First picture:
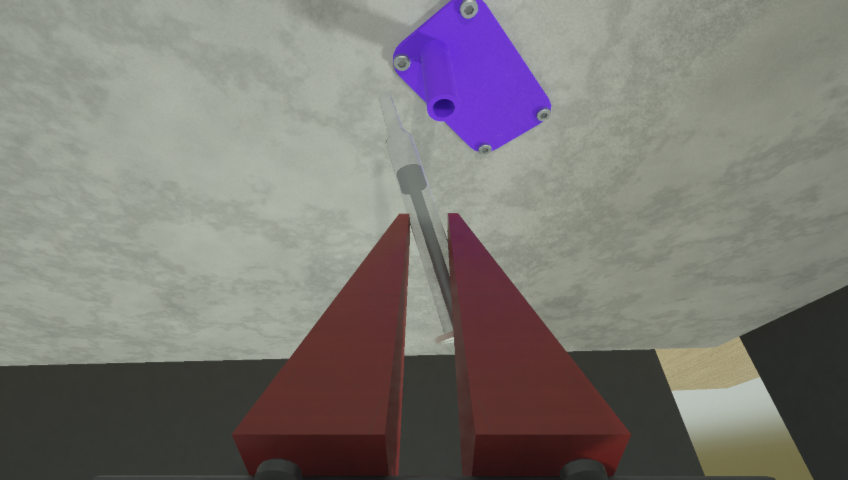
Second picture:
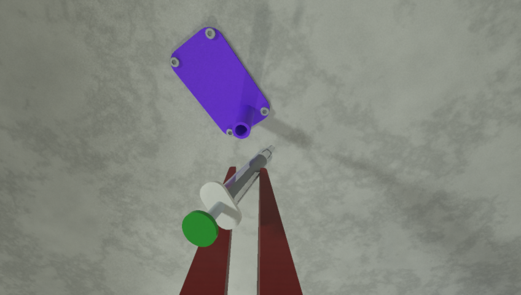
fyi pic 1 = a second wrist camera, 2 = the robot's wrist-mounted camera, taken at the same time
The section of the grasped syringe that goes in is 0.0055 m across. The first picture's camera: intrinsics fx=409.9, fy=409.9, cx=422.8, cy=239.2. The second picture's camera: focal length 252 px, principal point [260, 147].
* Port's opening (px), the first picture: [443, 108]
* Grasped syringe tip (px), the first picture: [384, 97]
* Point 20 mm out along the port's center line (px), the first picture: [449, 147]
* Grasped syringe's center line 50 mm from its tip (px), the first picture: [427, 229]
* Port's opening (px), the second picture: [241, 130]
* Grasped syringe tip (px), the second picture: [271, 148]
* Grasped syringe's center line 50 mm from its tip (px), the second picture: [248, 174]
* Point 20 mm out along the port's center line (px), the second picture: [236, 145]
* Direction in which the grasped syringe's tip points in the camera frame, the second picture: [0.26, -0.24, 0.94]
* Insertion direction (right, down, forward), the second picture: [0.06, -0.47, 0.88]
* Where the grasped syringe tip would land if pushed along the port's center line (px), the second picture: [271, 145]
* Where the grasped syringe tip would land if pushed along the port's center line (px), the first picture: [384, 90]

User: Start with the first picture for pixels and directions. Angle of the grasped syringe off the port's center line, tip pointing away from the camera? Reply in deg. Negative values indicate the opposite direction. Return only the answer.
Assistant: -14

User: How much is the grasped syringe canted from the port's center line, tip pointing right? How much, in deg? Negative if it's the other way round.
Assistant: -12

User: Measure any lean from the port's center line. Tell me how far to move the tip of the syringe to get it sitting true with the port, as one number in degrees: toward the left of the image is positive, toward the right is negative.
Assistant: -12°

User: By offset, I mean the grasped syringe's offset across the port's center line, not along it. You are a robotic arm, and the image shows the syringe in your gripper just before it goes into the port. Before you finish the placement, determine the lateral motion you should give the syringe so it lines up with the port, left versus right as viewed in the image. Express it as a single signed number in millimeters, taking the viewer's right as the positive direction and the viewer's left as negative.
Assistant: +20.1 mm

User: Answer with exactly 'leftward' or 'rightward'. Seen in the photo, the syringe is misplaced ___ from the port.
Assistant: leftward

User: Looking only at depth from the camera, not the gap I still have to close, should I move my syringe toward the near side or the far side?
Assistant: Toward the far side.

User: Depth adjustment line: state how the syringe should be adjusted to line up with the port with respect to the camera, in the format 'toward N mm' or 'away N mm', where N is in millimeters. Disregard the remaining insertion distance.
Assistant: away 10.1 mm
